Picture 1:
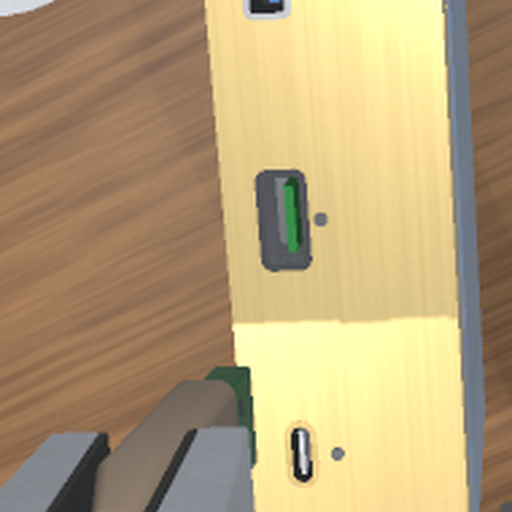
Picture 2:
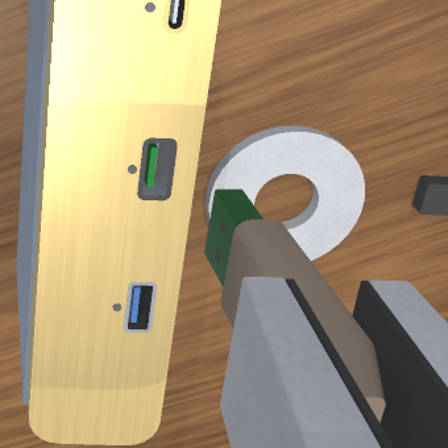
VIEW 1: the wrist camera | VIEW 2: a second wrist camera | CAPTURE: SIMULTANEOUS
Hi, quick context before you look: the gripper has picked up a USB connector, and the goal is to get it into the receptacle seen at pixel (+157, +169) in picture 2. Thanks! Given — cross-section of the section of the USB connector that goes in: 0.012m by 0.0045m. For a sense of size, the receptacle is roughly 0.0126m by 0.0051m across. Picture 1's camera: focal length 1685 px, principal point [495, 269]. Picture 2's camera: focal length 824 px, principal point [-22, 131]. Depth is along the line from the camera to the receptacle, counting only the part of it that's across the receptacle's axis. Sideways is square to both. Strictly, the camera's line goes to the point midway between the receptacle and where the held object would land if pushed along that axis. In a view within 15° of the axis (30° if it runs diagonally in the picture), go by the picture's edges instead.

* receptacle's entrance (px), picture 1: [283, 220]
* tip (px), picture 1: [235, 414]
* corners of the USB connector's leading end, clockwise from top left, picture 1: [213, 366], [250, 366], [258, 462], [221, 463]
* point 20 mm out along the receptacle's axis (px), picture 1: [263, 255]
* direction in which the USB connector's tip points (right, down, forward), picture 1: [0.10, -0.23, 0.97]
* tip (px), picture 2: [222, 221]
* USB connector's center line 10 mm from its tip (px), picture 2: [245, 257]
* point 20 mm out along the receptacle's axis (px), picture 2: [176, 215]
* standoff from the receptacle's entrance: 0.0450 m
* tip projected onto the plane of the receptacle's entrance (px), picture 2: [167, 113]
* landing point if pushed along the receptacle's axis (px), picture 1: [285, 308]

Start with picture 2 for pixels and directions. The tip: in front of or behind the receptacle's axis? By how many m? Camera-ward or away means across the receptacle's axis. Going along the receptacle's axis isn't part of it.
0.0111 m in front

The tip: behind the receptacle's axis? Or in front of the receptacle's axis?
in front

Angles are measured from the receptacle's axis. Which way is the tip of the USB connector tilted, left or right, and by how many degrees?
Left, 3 degrees

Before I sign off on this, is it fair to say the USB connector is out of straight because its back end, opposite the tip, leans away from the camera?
Yes

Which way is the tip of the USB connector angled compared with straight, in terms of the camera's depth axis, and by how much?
Toward the camera, 4°

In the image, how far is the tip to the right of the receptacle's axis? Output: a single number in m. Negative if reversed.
0.0067

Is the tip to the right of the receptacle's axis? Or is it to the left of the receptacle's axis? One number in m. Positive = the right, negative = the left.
0.0067
